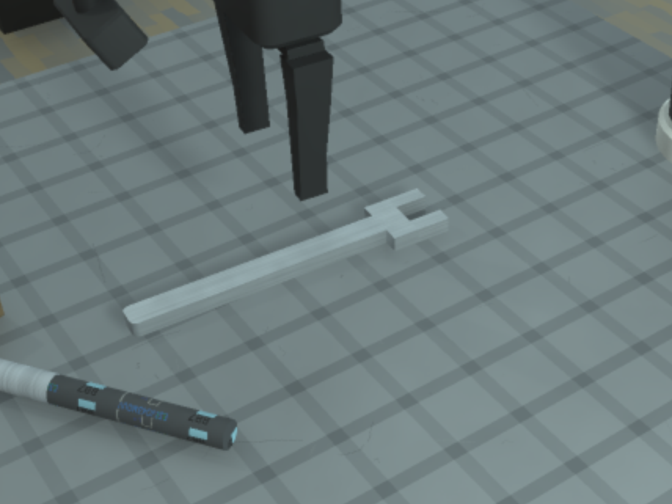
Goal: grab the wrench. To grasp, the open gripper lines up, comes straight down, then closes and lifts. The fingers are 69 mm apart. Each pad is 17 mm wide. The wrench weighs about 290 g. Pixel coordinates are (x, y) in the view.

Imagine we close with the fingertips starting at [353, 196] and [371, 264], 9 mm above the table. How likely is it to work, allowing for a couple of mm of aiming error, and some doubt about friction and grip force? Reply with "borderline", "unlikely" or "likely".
borderline
